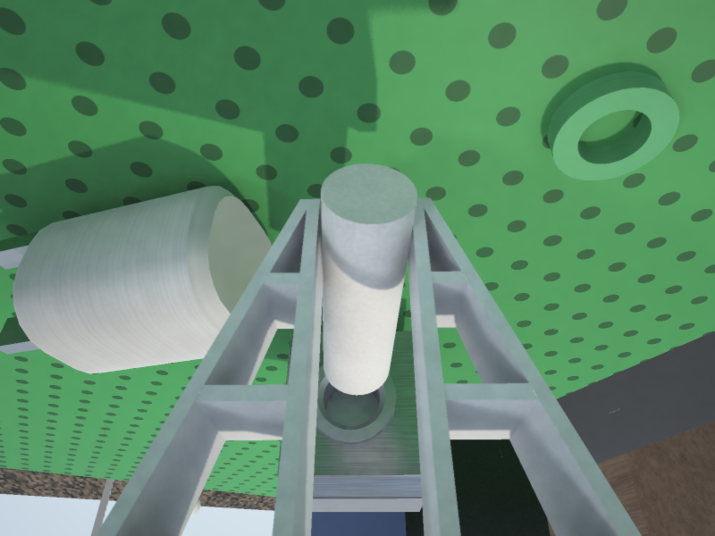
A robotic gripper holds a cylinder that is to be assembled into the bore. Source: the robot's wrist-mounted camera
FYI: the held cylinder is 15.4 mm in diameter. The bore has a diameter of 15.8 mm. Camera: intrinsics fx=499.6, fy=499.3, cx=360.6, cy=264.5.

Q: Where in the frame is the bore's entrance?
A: (351, 395)
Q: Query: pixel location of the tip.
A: (356, 365)
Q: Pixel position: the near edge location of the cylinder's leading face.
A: (359, 394)
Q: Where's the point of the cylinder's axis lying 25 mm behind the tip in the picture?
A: (361, 296)
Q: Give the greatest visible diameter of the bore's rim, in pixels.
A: 57
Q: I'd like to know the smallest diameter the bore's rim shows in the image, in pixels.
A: 55
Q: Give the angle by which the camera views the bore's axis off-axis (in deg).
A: 21
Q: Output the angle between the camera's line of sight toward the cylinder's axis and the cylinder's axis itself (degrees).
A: 32
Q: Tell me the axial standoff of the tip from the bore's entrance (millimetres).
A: 25
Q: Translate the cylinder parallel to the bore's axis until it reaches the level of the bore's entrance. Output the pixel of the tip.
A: (358, 403)
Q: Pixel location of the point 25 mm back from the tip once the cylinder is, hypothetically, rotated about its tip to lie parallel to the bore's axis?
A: (353, 310)
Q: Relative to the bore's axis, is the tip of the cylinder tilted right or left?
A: left
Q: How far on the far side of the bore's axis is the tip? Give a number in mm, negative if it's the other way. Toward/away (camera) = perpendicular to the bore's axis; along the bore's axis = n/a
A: -2
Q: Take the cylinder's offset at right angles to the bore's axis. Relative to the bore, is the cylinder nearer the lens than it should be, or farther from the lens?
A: Nearer
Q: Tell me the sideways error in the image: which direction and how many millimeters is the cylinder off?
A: Right, 2 mm
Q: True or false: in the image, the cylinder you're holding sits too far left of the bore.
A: False
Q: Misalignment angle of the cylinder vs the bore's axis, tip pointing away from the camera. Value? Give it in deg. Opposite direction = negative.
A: -7
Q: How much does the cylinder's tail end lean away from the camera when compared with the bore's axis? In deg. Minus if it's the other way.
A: 7
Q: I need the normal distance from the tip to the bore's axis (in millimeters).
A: 3
